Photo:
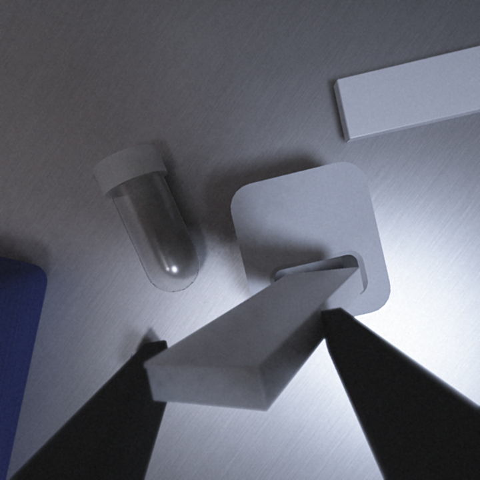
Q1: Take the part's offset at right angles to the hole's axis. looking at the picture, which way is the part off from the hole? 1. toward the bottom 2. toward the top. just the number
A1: 2

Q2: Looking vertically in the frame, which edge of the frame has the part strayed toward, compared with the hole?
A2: The top edge

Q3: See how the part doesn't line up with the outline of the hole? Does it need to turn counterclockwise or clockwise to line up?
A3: counterclockwise

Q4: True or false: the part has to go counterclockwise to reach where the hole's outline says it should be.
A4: True.

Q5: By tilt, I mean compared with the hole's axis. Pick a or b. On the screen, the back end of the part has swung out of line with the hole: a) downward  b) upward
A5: a

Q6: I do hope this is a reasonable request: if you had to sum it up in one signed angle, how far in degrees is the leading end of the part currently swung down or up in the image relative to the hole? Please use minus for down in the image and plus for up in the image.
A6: +7°

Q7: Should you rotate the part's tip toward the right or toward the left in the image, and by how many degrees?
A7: Toward the left, 27°

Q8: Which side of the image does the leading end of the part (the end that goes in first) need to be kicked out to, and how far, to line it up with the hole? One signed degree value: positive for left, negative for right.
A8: 27°

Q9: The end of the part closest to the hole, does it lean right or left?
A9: It leans right.
